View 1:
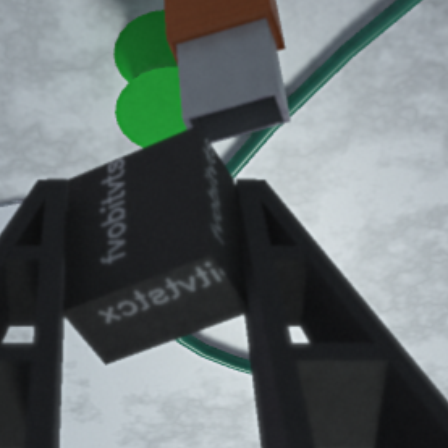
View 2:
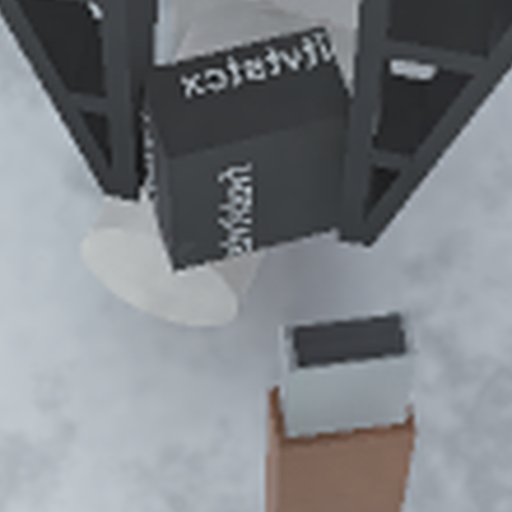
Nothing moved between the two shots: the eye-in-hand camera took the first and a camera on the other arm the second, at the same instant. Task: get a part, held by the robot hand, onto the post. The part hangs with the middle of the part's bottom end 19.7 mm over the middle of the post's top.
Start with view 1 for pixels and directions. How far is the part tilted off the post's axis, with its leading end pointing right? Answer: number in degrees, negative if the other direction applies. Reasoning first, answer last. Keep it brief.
Leading end at (150, 178)
20 mm back along its center line: (154, 278)
If it were straight, that would be at (154, 278)
The difference has a component of 0.0 px left
At about 7.41 px/mm, that's 0.0 / 7.41 = 0.0 mm
Its back end leans asin(0.0 / 20) = 0° that way
So: 0
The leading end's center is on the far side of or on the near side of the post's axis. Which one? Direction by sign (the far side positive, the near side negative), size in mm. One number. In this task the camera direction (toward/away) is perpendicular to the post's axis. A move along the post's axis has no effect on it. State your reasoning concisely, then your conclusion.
View 1: leading end at (150, 178), post at (236, 120)
View 2: leading end at (245, 209), post at (349, 340)
Let g be the gap along the axis, d the offset away from view 1's camera, and s the offset to the right in view 1
s ≈ -14.2 mm
In view 1 it looks 6.9 mm out along the axis: 0.64 g + 0.77 d + 0.04 s = 6.9
In view 2 it looks 14.6 mm out along the axis: 0.45 g - 0.89 d + 0.01 s = 14.6
Solving: g = 19.6 mm, d = -6.6 mm
So: -6.6
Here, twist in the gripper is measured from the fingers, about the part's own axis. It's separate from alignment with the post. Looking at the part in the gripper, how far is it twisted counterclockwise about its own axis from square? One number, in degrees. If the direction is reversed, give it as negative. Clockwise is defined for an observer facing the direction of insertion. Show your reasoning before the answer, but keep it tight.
Across its leading end, its midline runs from (86, 205) to (216, 151)
Square in the fingers, that would run from (76, 178) to (223, 178)
So it's rolled about 29° counterclockwise
So: 29
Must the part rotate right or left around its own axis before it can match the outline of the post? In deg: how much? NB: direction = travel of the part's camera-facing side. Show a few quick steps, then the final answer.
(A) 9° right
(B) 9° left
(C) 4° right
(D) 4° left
Across its leading end, its midline runs from (86, 205) to (216, 151)
Matched to the post, that would run from (81, 197) to (220, 159)
So it's rolled about 9° left
So: A
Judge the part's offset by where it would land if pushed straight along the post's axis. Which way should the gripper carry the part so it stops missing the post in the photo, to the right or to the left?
It should carry it to the right.
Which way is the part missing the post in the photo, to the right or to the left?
It's missing it to the left.
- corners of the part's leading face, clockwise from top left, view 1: (65, 178), (198, 123), (234, 178), (105, 230)
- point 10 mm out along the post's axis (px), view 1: (242, 160)
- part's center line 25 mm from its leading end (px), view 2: (246, 96)
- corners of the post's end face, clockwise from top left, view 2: (282, 325), (407, 310), (416, 355), (290, 371)
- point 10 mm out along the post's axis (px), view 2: (353, 304)
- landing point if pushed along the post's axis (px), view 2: (245, 285)
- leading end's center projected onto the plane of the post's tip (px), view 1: (146, 96)
